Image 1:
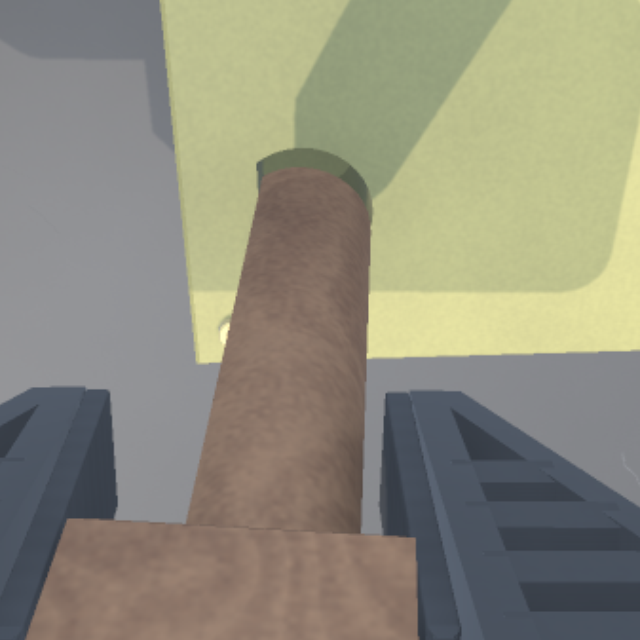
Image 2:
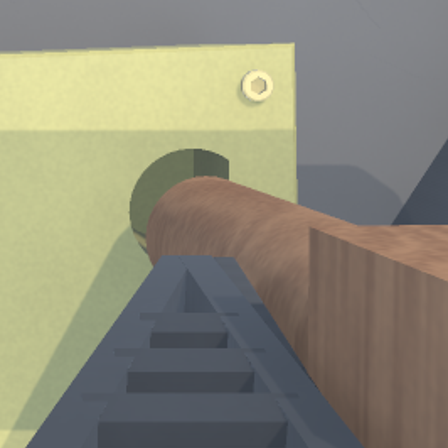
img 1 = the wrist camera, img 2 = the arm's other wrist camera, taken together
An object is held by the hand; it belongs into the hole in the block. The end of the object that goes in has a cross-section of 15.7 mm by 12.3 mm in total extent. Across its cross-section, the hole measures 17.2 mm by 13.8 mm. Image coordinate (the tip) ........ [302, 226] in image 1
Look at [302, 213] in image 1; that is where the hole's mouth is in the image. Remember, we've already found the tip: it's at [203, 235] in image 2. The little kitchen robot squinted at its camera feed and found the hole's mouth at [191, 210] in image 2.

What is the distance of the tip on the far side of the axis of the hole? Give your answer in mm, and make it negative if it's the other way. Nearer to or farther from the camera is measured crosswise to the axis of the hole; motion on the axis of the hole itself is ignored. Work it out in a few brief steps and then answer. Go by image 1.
Image 1: tip at [302, 226], hole at [302, 213]
Image 2: tip at [203, 235], hole at [191, 210]
Let g be the gap along the axis, d the offset away from image 1's camera, and s the offset to the right in image 1
s ≈ 0.0 mm
In image 1 it looks 1.4 mm out along the axis: 0.47 g + 0.89 d = 1.4
In image 2 it looks 3.2 mm out along the axis: 0.27 g - 0.67 d - 0.69 s = 3.2
Solving: g = 6.8 mm, d = -2.0 mm
Answer: -2.0

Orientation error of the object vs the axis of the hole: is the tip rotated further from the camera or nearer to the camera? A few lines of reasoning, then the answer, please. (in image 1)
Tip at [302, 226]
50 mm back along its center line: [255, 562]
If it were straight, that would be at [315, 548]
The difference has a component of 12.5 px further from the camera
At about 9.39 px/mm, that's 12.5 / 9.39 = 1.3 mm
Its back end leans asin(1.3 / 50) = 1° that way, so its tip points nearer to the camera
Answer: nearer

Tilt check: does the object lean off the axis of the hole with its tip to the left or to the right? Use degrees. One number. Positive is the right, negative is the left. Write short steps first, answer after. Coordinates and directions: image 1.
Tip at [302, 226]
50 mm back along its center line: [255, 562]
If it were straight, that would be at [315, 548]
The difference has a component of 61.2 px to the left
At about 13.43 px/mm, that's 61.2 / 13.43 = 4.6 mm
Its back end leans asin(4.6 / 50) = 5° that way, so its tip points to the right
Answer: 5

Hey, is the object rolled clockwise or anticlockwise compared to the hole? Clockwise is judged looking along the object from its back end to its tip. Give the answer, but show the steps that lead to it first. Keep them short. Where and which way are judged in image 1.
Across its tip, its midline runs from [255, 223] to [349, 228]
Matched to the hole, that would run from [255, 225] to [349, 227]
So it's rolled about 2° clockwise
Answer: clockwise

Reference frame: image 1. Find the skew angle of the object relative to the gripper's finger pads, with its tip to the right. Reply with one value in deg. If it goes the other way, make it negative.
4
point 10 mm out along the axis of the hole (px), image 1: [303, 255]
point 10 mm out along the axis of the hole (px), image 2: [208, 225]
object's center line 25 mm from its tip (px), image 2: [279, 279]
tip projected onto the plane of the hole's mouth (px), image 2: [192, 225]
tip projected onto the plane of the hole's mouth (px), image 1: [301, 198]

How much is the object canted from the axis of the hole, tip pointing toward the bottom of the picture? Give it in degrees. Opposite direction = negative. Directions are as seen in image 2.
2

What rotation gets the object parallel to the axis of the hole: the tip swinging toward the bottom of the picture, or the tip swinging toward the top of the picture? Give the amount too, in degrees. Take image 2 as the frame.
2° up

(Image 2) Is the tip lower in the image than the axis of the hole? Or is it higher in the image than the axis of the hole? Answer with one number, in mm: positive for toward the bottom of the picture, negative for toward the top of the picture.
2.0

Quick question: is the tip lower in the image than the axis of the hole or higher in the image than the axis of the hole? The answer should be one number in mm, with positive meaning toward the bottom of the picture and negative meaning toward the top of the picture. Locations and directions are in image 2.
2.0
